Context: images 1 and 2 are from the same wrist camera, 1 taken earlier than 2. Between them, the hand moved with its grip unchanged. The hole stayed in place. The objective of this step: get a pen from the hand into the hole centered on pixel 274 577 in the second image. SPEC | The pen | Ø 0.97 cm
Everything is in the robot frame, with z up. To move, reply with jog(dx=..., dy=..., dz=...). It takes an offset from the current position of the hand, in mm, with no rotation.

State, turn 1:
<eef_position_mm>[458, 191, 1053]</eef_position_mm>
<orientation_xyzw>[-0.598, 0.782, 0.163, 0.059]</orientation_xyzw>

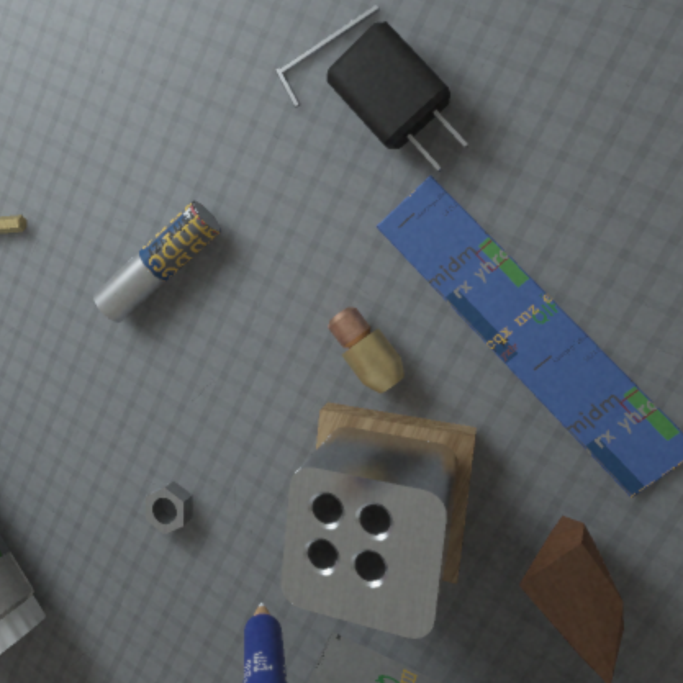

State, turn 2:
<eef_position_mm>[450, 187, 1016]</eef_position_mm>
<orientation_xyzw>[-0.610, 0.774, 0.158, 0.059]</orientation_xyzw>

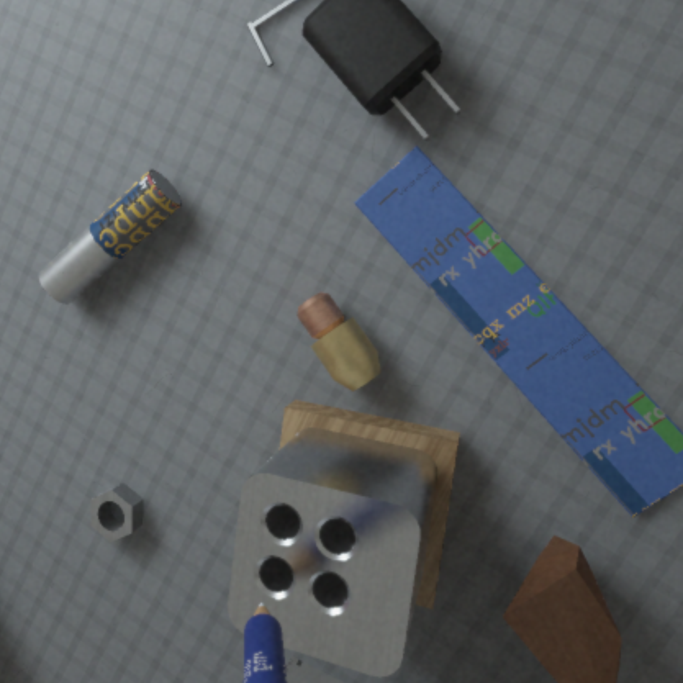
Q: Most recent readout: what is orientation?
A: [-0.610, 0.774, 0.158, 0.059]

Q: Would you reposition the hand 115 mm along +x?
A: jog(dx=115, dy=0, dz=0)

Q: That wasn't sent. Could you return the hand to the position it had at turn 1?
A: jog(dx=8, dy=4, dz=37)

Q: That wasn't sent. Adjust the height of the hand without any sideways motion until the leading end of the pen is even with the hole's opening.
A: jog(dx=0, dy=0, dz=-7)
